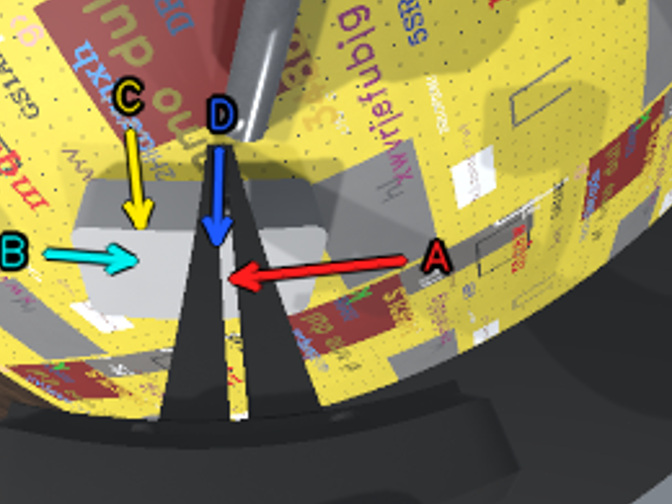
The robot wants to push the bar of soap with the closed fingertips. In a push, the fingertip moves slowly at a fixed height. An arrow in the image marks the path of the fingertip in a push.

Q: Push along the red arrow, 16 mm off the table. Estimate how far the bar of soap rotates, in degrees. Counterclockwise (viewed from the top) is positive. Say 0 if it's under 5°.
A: -10
